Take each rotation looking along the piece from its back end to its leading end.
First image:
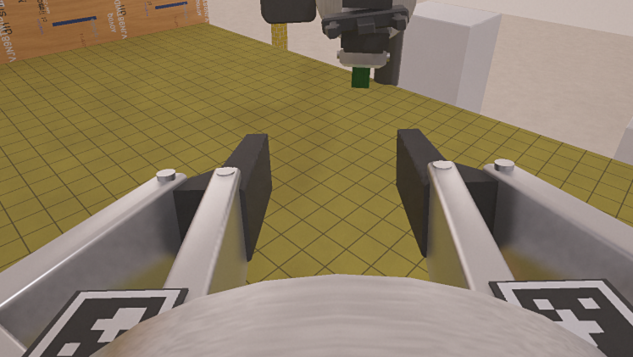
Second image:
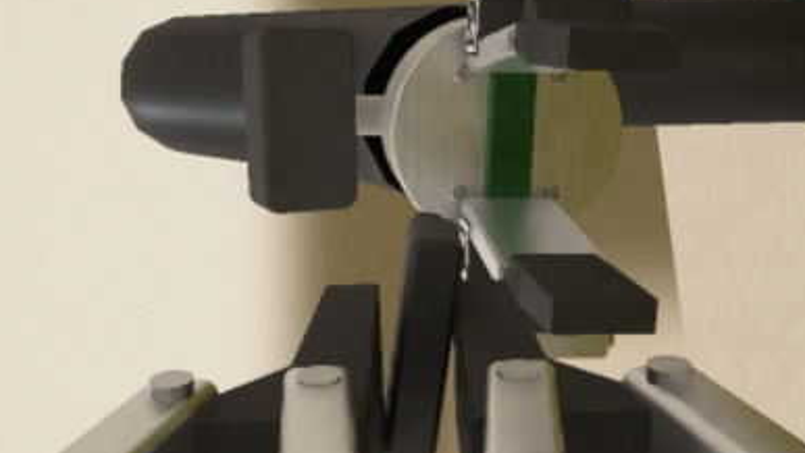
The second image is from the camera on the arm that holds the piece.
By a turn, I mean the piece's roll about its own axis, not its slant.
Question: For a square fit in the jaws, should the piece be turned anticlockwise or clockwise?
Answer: Anticlockwise
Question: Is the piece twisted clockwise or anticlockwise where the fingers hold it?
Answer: Clockwise
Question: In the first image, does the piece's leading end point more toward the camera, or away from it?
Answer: Toward
